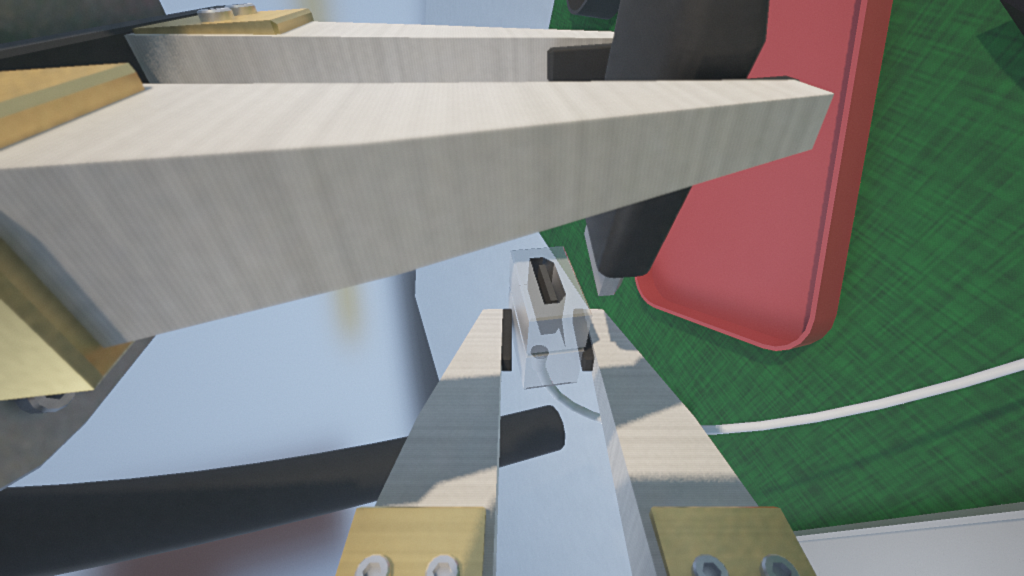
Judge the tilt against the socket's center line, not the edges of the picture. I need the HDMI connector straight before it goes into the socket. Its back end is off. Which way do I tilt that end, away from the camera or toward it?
Away from the camera.

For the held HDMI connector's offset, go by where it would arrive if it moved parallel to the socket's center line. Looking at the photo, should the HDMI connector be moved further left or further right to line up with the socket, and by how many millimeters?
Further left, 10 mm

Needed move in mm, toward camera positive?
-3 mm

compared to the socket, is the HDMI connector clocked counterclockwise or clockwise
clockwise
